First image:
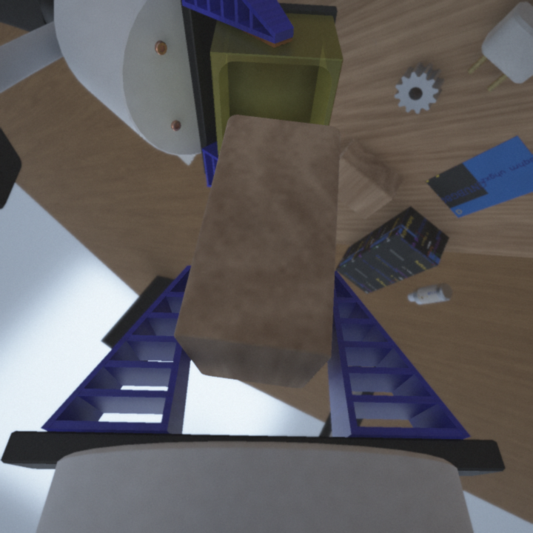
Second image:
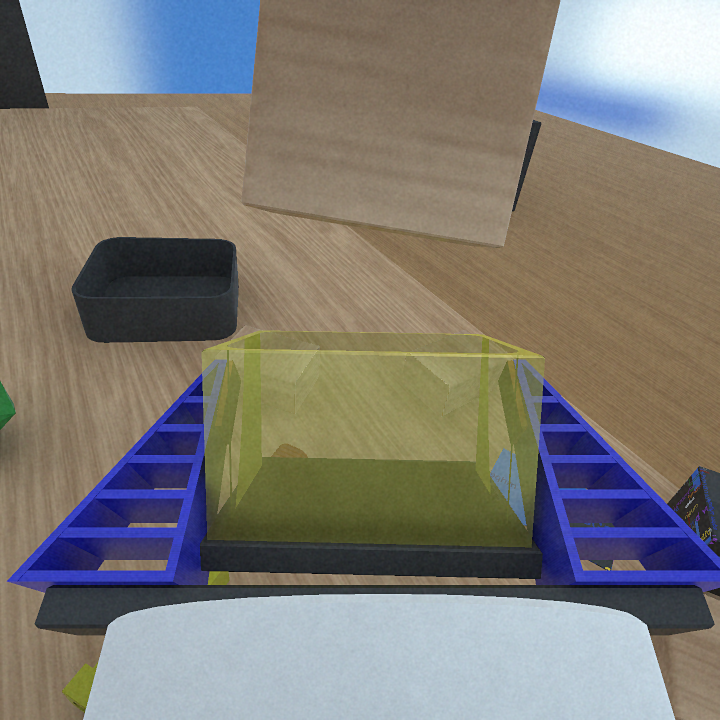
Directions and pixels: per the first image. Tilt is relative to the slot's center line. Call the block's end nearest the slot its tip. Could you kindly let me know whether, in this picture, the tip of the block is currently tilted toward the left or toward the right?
The tip is tilted toward the right.
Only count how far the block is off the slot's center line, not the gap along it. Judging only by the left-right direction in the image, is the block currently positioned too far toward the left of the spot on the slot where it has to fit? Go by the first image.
No
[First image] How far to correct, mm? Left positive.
3 mm
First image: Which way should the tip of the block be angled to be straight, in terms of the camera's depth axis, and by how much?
Away from the camera, 8°
